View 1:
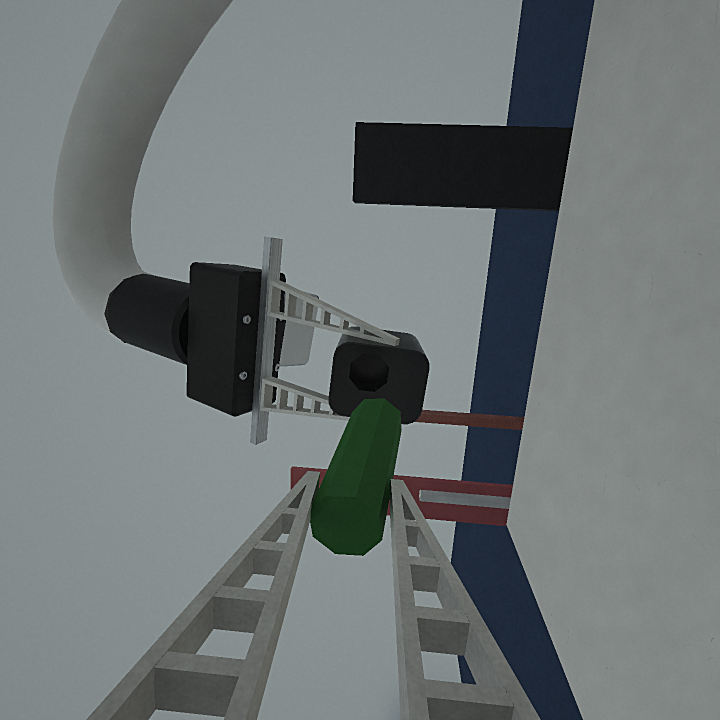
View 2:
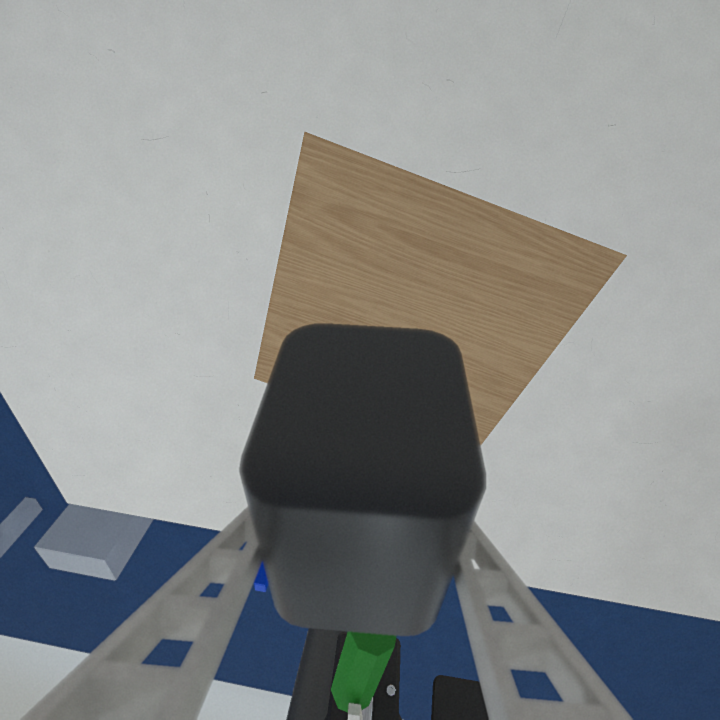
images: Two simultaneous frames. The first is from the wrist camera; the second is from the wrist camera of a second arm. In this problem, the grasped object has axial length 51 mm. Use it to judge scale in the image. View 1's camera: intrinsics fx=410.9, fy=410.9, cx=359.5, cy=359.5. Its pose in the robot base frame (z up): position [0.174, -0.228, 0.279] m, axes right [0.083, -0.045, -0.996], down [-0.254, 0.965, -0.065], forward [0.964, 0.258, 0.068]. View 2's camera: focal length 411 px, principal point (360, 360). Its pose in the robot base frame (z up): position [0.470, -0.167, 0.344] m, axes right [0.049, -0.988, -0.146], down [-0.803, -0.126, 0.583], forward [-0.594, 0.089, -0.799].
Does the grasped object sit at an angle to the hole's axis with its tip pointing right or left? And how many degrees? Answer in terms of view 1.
8° right
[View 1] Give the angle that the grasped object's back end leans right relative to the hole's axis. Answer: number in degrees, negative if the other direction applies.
-8
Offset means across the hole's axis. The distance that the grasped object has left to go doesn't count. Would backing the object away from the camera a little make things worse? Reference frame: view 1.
No
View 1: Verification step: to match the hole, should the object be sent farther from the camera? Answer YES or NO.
YES
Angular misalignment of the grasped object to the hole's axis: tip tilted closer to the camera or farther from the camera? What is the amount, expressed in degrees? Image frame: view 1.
6° closer
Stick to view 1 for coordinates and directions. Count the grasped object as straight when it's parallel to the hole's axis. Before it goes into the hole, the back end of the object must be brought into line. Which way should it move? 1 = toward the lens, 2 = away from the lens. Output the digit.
1
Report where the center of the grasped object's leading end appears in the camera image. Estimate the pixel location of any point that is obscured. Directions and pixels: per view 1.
(376, 420)
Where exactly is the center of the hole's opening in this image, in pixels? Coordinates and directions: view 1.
(369, 372)
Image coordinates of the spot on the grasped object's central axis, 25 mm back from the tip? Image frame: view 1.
(364, 461)
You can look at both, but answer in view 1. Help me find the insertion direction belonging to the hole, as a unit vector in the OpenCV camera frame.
[0.03, -0.24, 0.97]
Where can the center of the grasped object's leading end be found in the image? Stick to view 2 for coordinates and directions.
(373, 627)
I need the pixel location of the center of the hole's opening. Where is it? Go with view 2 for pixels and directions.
(380, 550)
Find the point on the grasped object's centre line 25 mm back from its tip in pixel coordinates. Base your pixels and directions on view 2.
(362, 659)
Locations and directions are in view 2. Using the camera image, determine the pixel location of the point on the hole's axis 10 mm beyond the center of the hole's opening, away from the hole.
(378, 568)
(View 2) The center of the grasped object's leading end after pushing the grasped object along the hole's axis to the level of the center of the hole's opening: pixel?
(385, 537)
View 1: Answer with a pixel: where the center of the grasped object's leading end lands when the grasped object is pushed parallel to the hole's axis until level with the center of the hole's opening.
(376, 371)
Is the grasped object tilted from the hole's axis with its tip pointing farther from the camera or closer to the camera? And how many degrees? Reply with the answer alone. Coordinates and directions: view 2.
8° farther
